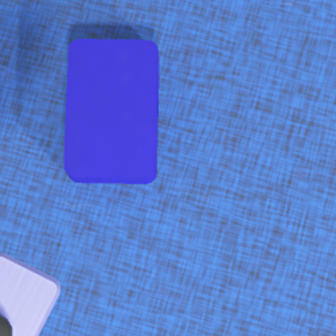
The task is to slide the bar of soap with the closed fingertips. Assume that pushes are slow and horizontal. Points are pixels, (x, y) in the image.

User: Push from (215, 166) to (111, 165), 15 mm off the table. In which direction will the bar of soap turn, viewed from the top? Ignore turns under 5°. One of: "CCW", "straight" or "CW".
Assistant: CW

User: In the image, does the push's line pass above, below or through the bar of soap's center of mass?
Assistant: Below it

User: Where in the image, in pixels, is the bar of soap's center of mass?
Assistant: (112, 111)

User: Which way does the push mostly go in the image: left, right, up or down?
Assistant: left
